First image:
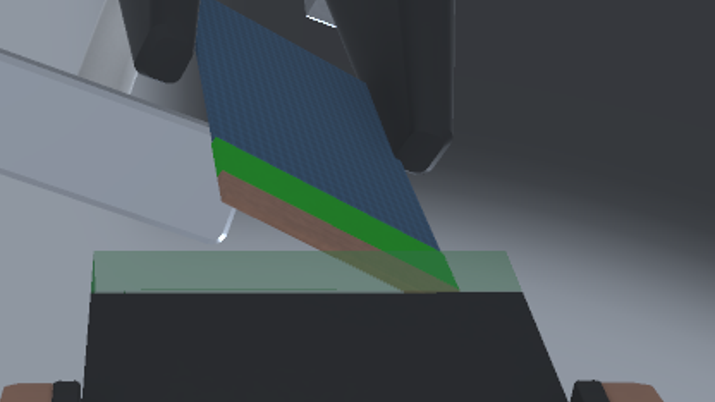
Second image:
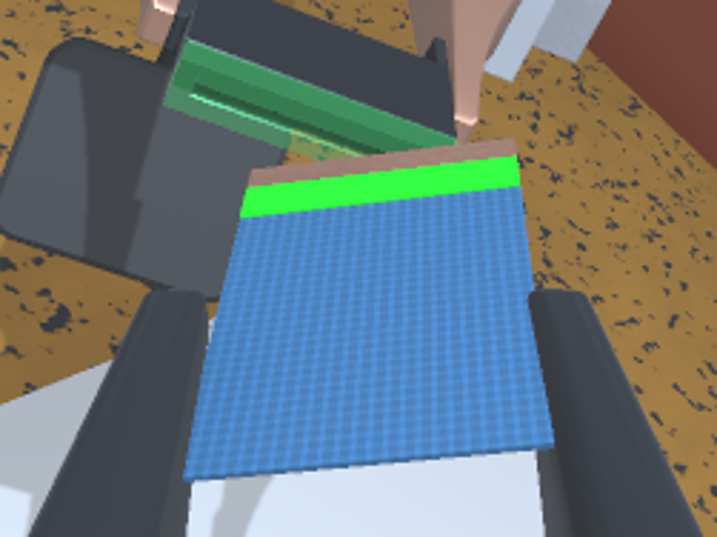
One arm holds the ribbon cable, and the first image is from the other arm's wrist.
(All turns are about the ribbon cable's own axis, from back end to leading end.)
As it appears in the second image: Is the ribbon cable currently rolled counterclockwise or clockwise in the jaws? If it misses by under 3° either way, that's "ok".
counterclockwise

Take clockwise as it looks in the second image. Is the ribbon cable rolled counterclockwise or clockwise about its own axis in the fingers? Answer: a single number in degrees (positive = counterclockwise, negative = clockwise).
+9

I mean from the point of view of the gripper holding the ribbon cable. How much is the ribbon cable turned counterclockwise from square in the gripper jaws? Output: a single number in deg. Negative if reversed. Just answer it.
+9

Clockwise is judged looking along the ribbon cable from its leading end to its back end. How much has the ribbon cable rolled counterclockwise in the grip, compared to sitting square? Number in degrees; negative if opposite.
-9
